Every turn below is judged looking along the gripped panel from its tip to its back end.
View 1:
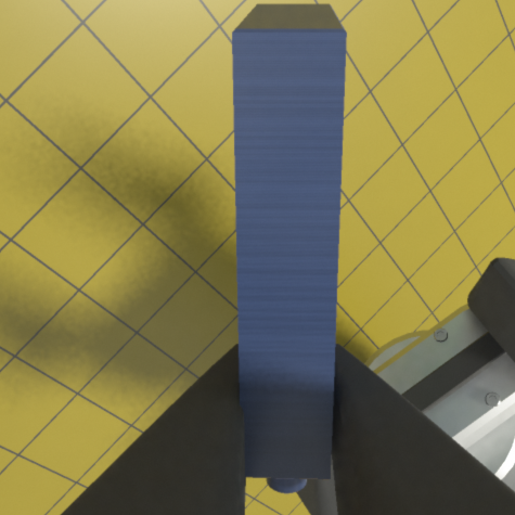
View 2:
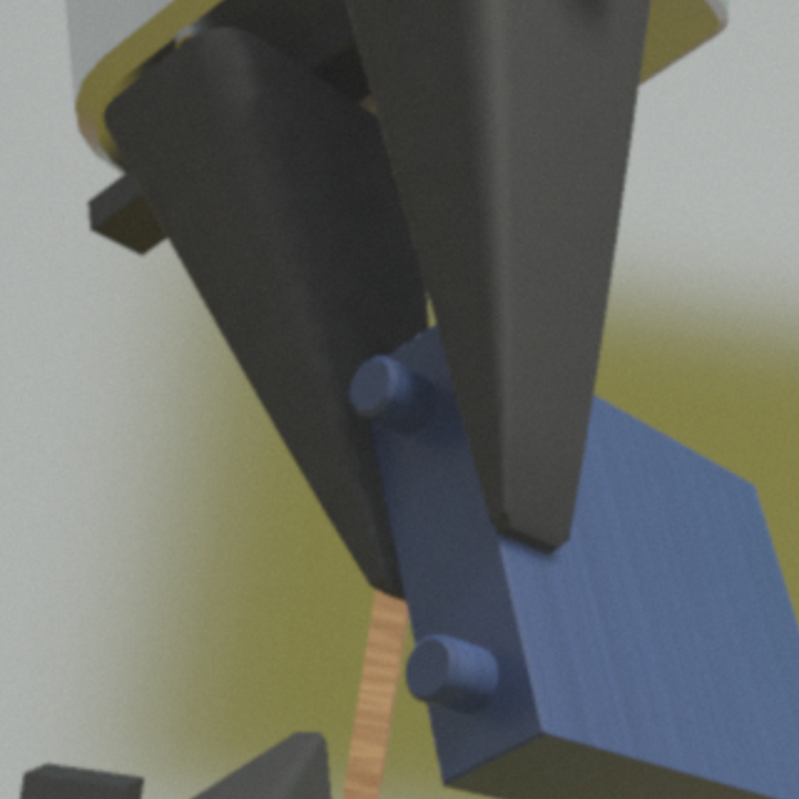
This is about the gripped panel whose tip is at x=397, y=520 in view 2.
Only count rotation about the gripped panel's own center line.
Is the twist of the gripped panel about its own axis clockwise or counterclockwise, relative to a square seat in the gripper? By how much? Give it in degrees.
Counterclockwise, 2 deg
